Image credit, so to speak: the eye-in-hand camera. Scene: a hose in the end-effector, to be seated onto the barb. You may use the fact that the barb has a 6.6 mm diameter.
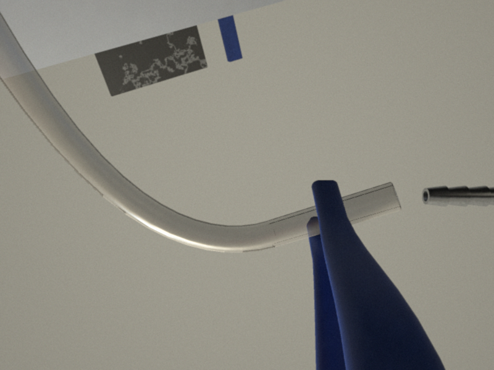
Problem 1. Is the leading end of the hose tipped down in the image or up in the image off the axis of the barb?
Up

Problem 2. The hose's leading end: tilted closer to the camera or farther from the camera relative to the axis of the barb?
Closer

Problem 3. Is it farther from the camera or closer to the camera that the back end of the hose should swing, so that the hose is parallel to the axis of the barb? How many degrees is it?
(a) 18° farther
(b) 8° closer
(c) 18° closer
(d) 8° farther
c

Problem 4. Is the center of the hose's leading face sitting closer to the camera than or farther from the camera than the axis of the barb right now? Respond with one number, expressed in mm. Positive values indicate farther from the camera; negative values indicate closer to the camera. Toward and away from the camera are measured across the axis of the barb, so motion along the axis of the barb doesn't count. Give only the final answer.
+0.2
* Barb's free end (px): [425, 196]
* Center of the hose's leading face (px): [396, 195]
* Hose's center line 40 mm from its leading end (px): [277, 231]
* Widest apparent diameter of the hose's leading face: 30 px
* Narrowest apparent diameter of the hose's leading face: 2 px
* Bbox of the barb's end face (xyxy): [421, 187, 429, 204]
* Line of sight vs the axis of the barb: 66°
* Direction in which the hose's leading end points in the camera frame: [0.91, -0.32, -0.28]
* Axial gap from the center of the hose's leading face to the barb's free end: 9.0 mm
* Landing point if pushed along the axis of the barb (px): [425, 195]
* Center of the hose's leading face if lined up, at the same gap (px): [396, 196]
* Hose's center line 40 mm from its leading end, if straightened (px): [268, 195]
